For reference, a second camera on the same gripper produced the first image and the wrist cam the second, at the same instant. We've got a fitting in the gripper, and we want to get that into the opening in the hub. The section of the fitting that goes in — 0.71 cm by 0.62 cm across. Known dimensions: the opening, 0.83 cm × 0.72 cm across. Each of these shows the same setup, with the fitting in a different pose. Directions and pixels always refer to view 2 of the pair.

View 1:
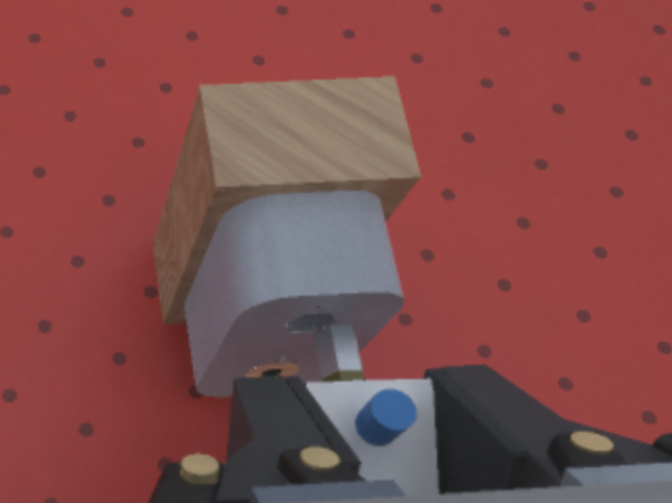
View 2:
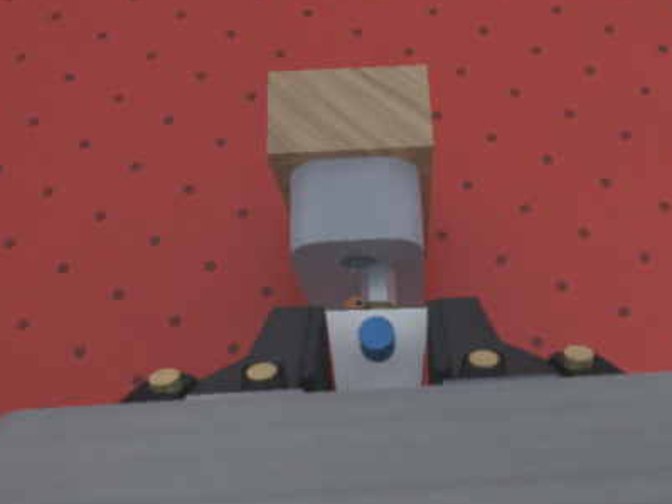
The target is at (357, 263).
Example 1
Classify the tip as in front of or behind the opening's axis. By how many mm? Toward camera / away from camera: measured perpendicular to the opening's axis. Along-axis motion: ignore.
behind, 1.0 mm

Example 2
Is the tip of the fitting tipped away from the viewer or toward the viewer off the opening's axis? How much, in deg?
away, 4°

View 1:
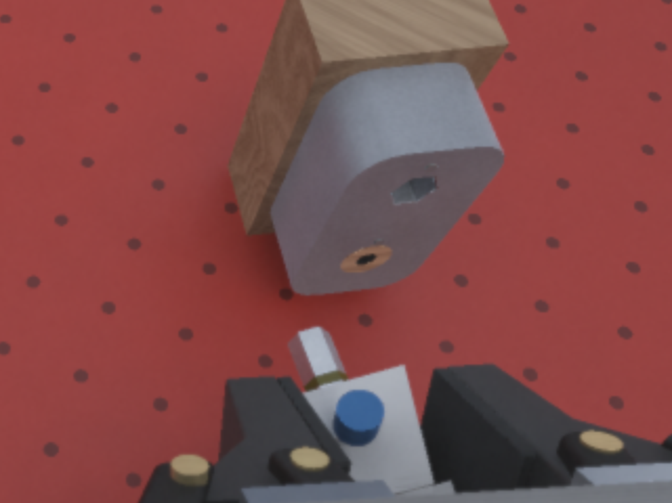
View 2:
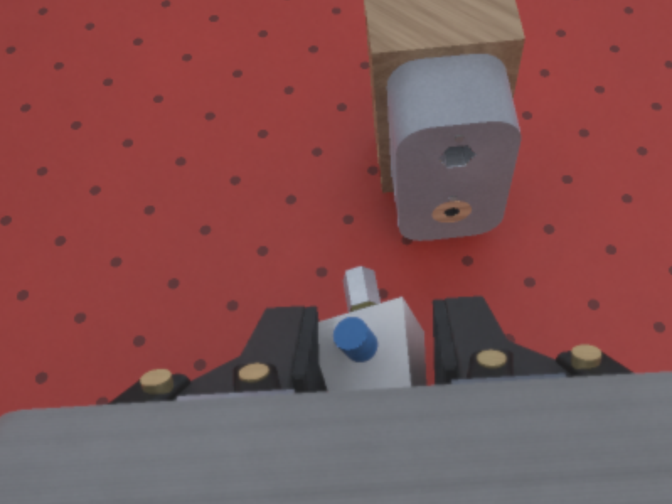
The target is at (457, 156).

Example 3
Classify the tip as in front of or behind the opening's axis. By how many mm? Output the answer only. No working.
behind, 2.3 mm

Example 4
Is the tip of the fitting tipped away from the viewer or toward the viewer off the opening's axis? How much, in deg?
away, 3°
